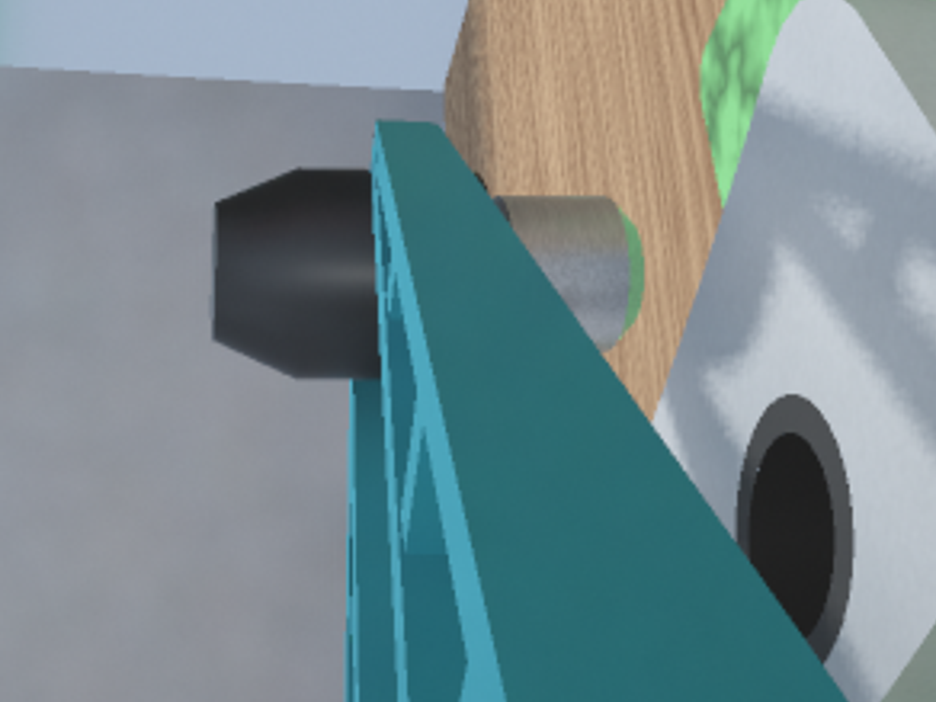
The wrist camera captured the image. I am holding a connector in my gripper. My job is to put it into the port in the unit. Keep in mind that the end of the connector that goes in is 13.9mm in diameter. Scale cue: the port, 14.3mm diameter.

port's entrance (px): [789, 538]
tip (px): [626, 273]
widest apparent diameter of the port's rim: 211 px
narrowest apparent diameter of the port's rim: 86 px
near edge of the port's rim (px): [835, 548]
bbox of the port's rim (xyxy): [749, 432, 835, 643]
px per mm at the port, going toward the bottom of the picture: 14.8
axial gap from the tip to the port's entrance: 2.2 mm
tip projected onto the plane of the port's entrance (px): [649, 274]

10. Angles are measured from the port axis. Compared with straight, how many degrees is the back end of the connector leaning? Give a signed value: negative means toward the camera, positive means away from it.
-2°

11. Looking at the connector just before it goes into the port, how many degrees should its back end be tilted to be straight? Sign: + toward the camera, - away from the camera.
-2°

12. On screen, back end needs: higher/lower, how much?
Higher, 2°

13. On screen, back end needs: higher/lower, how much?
Higher, 2°

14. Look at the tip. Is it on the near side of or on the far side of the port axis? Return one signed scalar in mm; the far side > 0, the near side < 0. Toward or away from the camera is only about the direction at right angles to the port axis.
31.4
